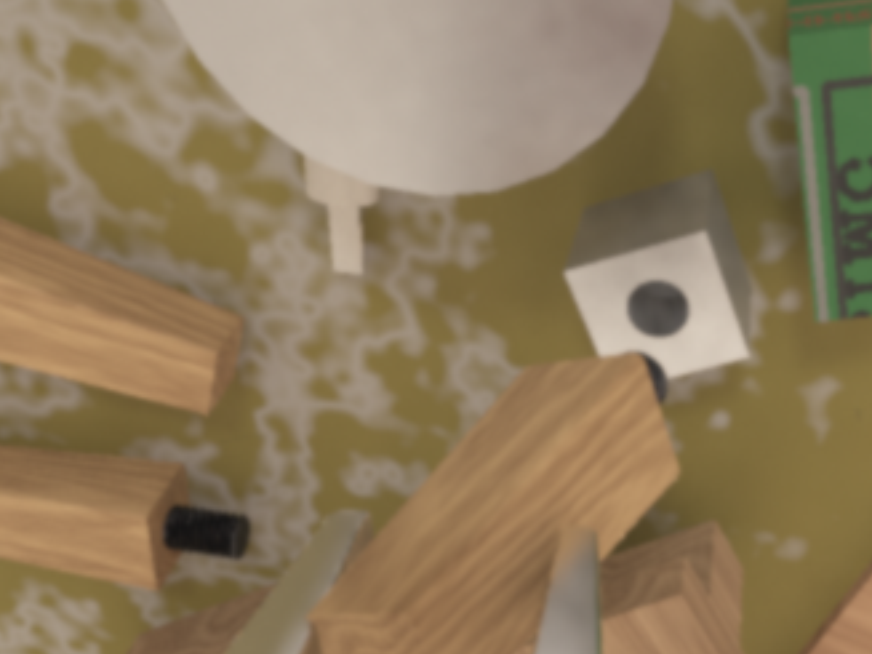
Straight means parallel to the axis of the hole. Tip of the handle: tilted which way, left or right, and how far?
17.8° to the right
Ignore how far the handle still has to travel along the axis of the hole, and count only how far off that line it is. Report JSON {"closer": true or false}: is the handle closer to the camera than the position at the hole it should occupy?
{"closer": false}
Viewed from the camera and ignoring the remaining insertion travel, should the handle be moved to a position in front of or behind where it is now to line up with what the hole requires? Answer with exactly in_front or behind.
in_front
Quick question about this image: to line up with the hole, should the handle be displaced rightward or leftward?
It should be displaced rightward.
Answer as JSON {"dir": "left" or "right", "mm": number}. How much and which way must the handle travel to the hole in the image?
{"dir": "right", "mm": 1.0}
